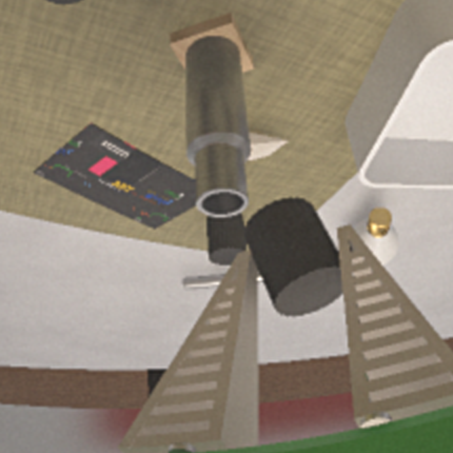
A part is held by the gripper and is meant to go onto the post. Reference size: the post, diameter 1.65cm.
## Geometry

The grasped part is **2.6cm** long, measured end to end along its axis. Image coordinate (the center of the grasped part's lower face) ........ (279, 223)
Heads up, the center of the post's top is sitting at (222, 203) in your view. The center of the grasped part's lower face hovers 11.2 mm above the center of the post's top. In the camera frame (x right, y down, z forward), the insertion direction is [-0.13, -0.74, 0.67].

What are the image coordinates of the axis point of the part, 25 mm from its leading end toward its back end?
(312, 291)
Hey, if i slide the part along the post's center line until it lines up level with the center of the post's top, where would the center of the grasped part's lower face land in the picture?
(275, 192)
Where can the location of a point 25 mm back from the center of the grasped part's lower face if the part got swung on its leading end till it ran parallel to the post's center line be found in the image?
(291, 301)
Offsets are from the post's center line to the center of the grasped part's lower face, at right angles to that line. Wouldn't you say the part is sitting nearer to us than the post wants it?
Yes
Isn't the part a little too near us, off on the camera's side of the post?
Yes
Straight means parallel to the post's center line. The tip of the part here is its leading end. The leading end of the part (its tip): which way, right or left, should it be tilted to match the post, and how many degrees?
Right, 13°
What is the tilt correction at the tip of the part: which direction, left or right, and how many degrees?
Right, 13°
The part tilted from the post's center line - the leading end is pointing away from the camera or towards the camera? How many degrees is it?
Away, 9 degrees
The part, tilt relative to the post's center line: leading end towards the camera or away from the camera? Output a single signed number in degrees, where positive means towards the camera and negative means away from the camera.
-9
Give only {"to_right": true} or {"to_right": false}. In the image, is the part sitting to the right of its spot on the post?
{"to_right": true}
